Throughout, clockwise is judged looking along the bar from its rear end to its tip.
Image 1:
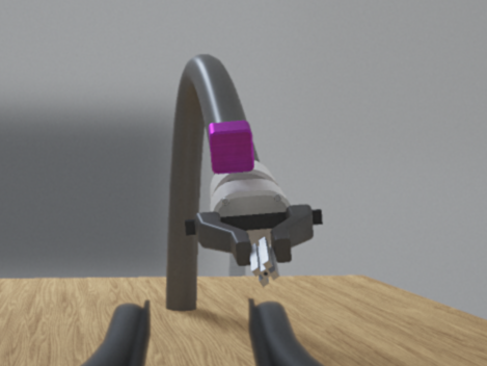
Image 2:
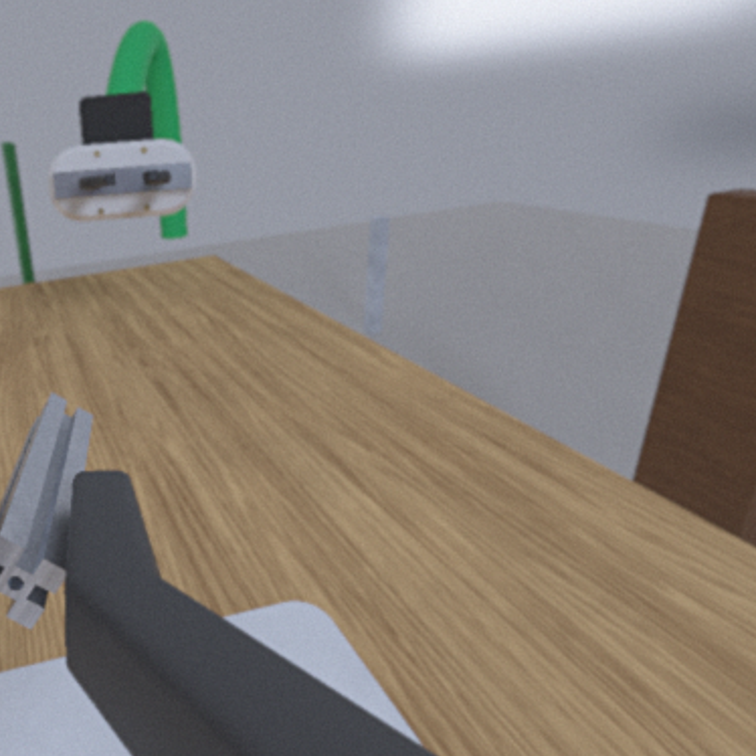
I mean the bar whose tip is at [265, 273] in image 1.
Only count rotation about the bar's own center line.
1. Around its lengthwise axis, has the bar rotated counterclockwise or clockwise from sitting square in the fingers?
clockwise
